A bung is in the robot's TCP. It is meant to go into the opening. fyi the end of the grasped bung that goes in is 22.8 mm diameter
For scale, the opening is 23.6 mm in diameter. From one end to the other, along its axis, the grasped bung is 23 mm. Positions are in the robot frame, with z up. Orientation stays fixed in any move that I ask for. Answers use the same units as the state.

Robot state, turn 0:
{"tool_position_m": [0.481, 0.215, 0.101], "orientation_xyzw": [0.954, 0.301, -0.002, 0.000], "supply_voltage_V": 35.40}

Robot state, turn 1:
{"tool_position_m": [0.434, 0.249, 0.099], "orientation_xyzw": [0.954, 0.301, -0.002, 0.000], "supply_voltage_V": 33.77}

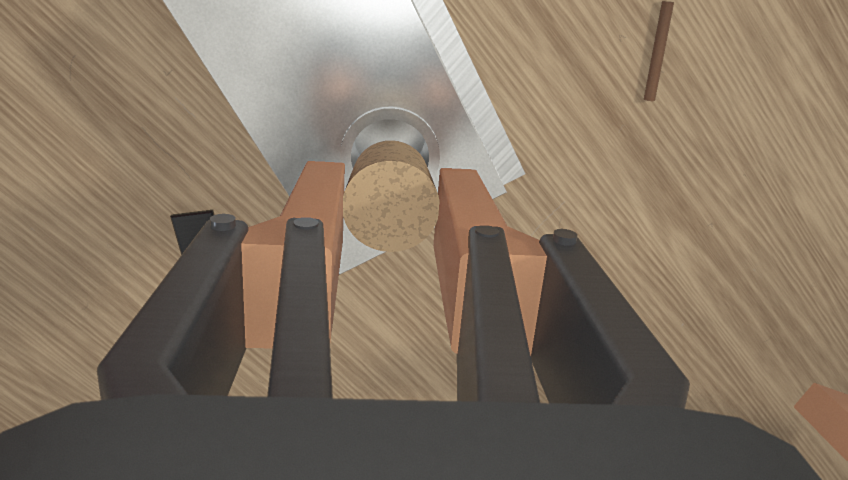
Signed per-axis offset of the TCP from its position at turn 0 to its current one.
[-0.047, 0.034, -0.002]
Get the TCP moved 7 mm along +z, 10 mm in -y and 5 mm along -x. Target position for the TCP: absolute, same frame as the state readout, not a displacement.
[0.429, 0.239, 0.106]
